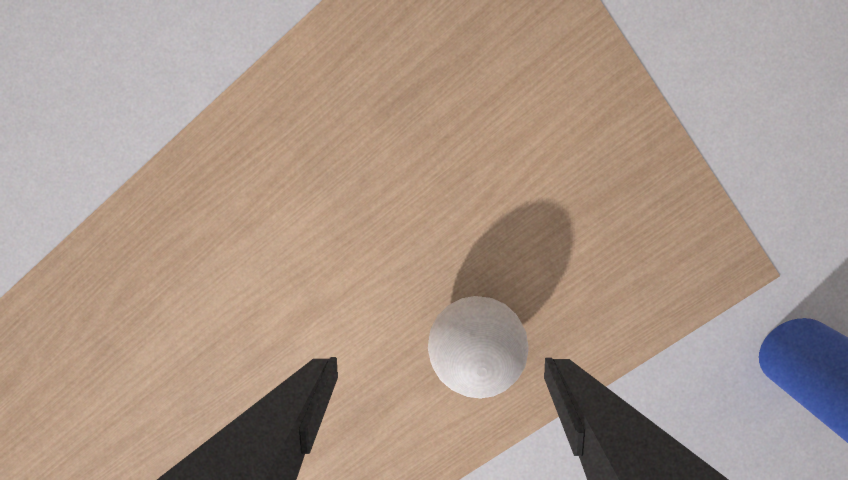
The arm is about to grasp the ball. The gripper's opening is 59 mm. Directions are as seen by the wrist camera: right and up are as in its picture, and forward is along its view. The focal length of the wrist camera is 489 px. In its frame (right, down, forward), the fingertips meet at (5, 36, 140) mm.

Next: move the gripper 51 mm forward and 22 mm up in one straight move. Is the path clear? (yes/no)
yes

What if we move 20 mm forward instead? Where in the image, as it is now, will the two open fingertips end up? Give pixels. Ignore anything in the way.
(348, 351) and (528, 351)

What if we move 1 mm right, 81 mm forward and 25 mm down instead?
(371, 375) and (502, 375)
